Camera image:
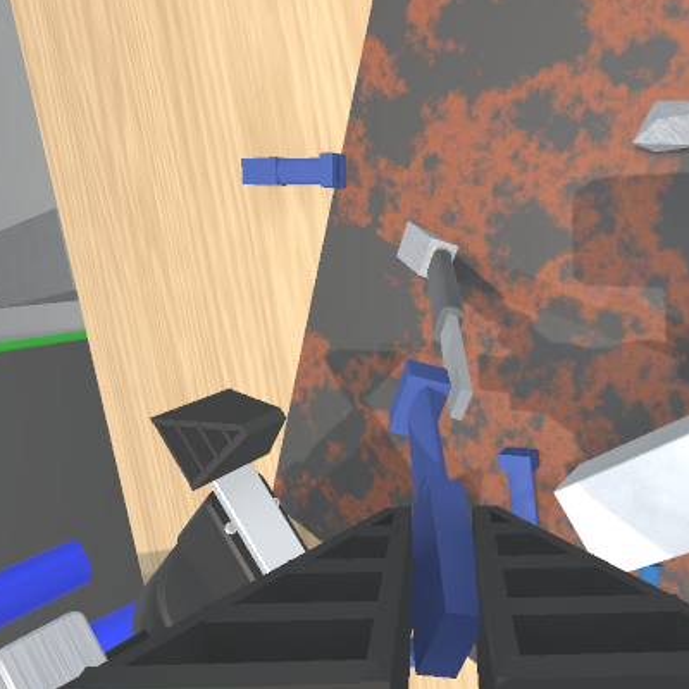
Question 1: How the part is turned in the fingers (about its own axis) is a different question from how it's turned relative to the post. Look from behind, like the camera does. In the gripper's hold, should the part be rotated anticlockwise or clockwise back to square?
It should be rotated anticlockwise by 19 degrees.
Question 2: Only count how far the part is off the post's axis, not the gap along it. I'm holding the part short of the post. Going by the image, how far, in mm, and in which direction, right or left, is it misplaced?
12.7 mm, left
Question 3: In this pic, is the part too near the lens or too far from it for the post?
Too near
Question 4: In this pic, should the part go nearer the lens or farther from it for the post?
Farther
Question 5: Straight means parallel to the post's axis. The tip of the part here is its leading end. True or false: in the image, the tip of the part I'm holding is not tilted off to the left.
False
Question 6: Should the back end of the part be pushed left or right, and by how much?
Left, 3°
